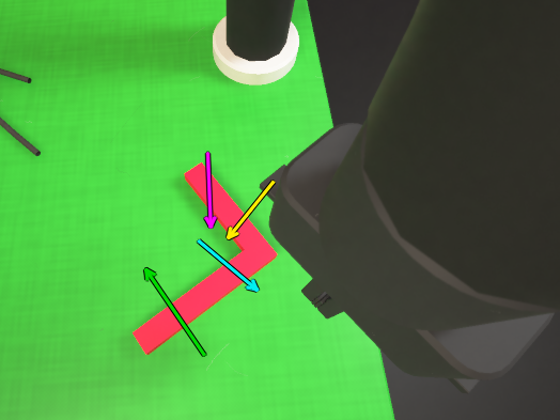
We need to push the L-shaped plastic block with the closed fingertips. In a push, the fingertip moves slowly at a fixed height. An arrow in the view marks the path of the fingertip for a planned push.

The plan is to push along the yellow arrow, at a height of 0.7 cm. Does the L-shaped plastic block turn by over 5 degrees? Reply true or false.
false
